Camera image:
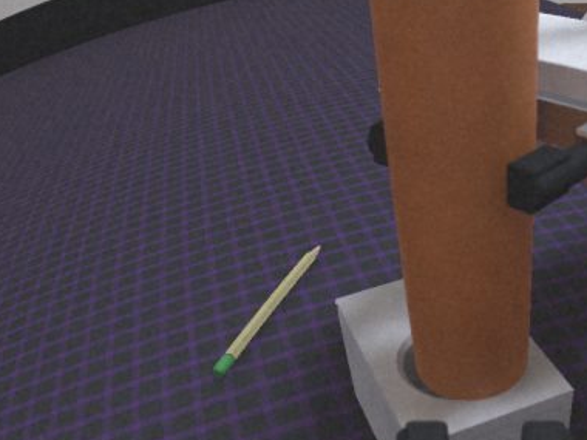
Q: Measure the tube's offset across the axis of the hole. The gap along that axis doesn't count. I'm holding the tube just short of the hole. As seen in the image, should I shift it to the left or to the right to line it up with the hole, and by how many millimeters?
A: To the left, 4.6 mm
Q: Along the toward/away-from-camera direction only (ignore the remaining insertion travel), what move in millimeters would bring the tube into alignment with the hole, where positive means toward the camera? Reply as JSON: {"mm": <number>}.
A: {"mm": -4.0}
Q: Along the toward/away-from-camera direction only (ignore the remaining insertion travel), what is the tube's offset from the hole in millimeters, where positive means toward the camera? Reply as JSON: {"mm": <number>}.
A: {"mm": 4.0}
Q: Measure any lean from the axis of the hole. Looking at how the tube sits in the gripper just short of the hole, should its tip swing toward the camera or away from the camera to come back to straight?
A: Its tip should swing 3° toward the camera.
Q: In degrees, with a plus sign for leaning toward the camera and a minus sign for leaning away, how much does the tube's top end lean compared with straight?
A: +3°
